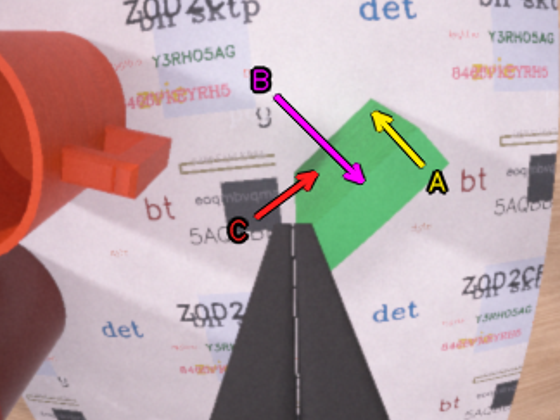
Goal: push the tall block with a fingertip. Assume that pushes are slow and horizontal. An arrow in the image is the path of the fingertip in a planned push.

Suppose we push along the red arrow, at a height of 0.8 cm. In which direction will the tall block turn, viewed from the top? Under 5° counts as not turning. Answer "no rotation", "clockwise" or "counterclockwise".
no rotation
